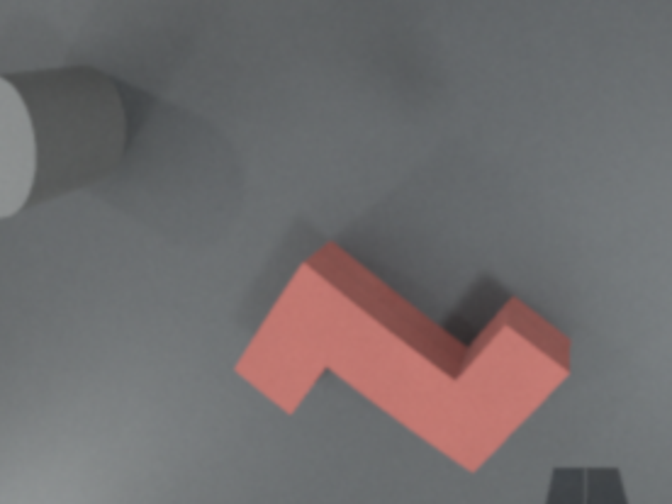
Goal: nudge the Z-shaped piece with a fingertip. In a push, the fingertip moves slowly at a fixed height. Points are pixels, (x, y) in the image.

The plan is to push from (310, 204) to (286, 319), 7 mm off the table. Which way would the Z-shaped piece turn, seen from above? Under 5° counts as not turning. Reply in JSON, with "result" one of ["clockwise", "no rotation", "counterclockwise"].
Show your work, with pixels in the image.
In the image, it goes mostly down.
The center of mass is at (398, 357). Projected to the push's height, it's at (402, 349).
The push's line passes left of the center of mass.
Pushing down, left of the center of mass, turns it counterclockwise.
Answer: {"result": "counterclockwise"}
